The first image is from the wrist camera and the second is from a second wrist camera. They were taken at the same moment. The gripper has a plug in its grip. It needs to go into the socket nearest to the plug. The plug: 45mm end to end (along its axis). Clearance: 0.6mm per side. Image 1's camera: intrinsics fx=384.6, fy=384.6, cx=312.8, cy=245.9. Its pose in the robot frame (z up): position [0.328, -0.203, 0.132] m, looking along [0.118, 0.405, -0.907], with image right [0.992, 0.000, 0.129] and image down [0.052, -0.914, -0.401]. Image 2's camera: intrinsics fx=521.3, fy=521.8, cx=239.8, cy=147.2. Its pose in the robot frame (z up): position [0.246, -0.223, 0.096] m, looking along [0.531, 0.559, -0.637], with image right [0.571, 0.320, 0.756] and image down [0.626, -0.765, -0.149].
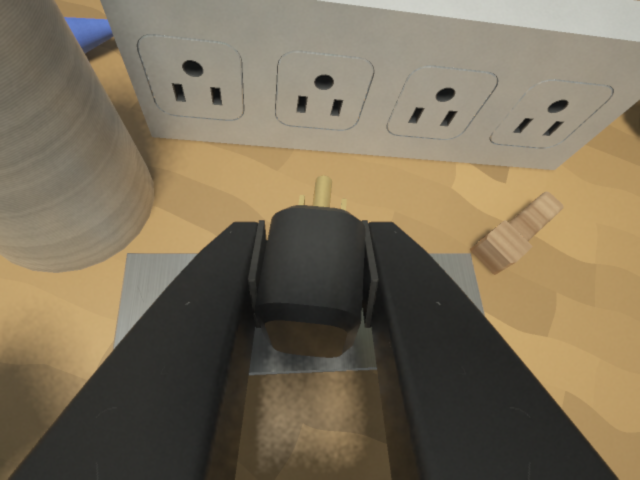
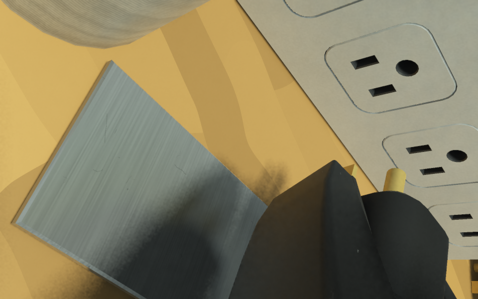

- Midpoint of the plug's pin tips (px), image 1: [323, 192]
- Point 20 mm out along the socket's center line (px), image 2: [377, 120]

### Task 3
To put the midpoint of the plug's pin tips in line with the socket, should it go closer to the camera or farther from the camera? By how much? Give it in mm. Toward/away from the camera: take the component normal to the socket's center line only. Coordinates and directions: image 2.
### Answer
Farther, 2.3 mm

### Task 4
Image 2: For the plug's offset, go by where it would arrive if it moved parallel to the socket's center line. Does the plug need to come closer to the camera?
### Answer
No.
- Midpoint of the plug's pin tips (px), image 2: [376, 179]
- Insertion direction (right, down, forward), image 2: [0.32, -0.76, 0.56]
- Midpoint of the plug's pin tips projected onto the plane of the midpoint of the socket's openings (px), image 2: [400, 69]

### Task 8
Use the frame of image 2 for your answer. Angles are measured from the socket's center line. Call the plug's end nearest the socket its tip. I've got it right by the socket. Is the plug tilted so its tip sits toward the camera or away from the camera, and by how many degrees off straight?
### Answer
Tip away from the camera, 8°
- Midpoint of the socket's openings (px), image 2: [388, 72]
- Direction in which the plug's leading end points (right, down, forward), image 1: [0.11, -0.87, 0.47]
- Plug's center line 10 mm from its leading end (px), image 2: [369, 208]
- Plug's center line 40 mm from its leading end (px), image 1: [308, 322]
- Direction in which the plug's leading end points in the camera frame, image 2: [0.33, -0.68, 0.66]

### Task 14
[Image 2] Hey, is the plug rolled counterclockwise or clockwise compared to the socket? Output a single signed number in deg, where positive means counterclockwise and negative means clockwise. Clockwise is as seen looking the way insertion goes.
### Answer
7

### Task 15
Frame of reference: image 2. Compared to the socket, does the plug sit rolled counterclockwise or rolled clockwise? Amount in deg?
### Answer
Counterclockwise, 7°
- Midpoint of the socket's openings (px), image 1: [321, 95]
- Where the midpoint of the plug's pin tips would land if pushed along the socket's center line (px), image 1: [322, 87]
